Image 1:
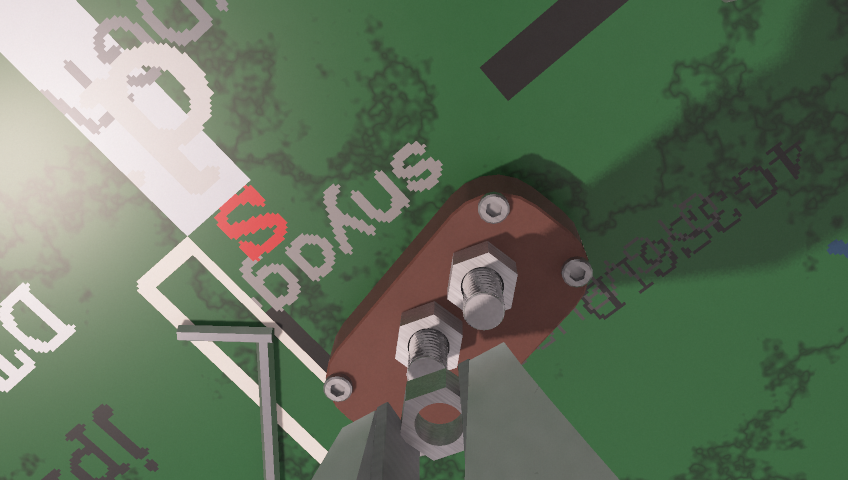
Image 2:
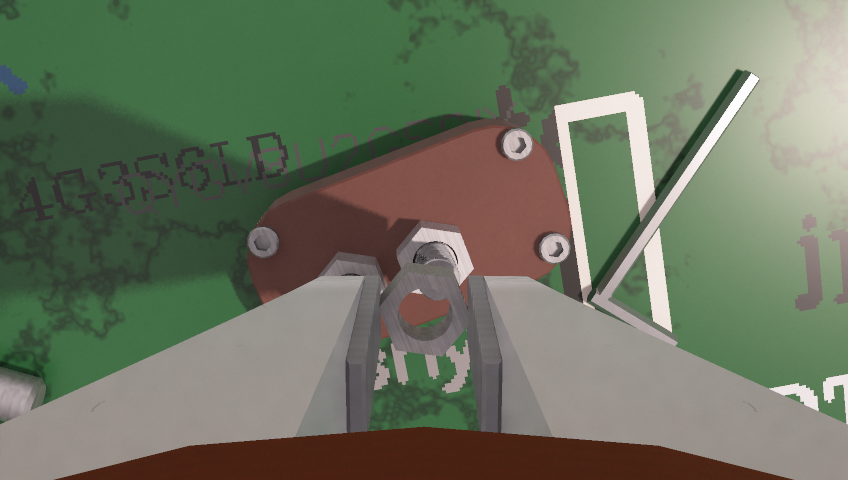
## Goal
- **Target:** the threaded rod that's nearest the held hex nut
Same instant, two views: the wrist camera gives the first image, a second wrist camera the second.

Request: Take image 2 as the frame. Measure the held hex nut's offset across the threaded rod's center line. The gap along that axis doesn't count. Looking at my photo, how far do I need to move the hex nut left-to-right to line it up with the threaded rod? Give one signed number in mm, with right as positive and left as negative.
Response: +3.1 mm

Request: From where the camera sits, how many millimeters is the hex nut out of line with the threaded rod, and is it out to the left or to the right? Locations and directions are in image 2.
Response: 3.1 mm, to the left
